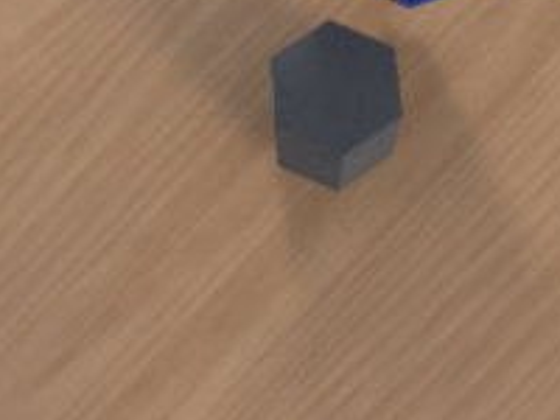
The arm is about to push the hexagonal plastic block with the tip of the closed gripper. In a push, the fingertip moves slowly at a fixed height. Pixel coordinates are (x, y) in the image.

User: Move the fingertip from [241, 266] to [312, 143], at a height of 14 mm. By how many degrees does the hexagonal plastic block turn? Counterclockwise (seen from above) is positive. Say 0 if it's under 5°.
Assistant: 0
